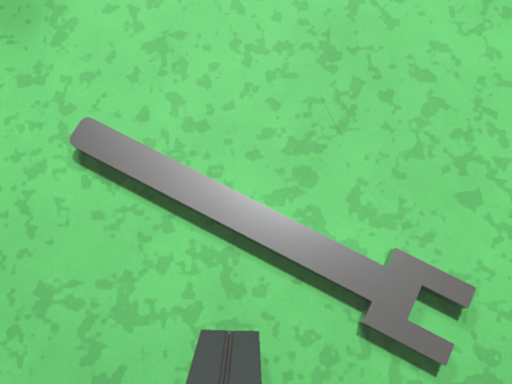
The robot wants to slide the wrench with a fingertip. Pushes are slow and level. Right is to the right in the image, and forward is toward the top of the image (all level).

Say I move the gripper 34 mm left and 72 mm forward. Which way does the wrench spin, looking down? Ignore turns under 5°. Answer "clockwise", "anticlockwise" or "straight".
clockwise

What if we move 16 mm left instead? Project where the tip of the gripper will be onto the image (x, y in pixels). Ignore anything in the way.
(184, 341)
